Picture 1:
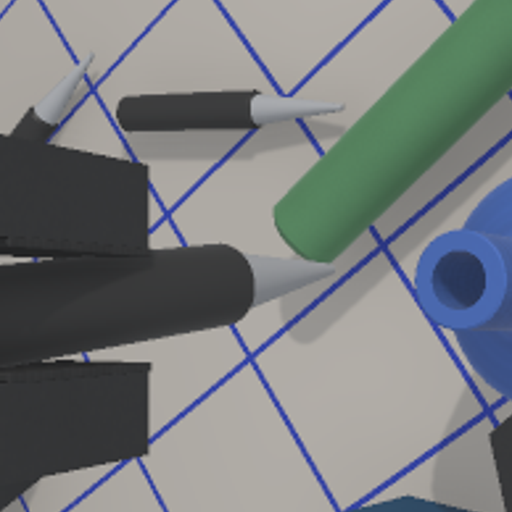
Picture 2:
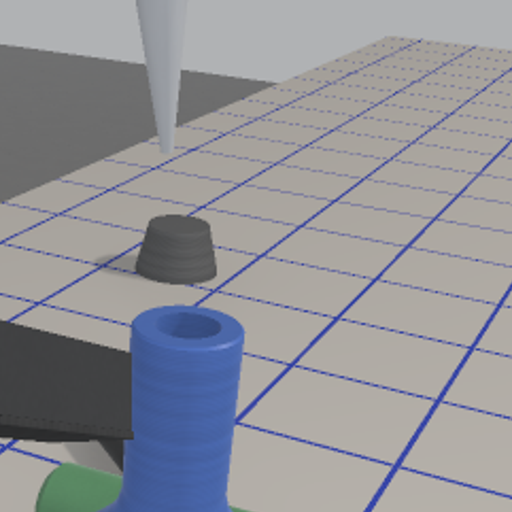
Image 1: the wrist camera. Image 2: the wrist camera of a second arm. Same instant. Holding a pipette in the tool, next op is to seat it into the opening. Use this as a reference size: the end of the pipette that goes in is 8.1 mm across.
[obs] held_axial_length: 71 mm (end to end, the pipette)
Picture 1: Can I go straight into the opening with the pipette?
No. Swing the pipette's tail end 6.4° toward the top of the picture, pivoting on its tip. Move the pipette 10.8 mm to the near side. Then slide it straight in.
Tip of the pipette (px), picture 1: [330, 269]
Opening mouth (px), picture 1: [458, 280]
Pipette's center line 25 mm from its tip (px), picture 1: [226, 284]
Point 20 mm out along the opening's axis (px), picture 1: [398, 275]
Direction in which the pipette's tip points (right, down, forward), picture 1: [0.65, -0.10, 0.75]
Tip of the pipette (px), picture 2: [166, 151]
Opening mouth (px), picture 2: [188, 325]
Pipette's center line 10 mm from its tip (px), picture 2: [164, 72]
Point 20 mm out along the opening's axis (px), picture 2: [200, 175]
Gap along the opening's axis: 20.3 mm
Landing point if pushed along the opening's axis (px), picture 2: [157, 297]
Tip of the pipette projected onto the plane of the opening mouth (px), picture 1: [396, 274]
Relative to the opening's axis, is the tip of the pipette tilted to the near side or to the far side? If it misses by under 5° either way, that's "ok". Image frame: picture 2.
ok
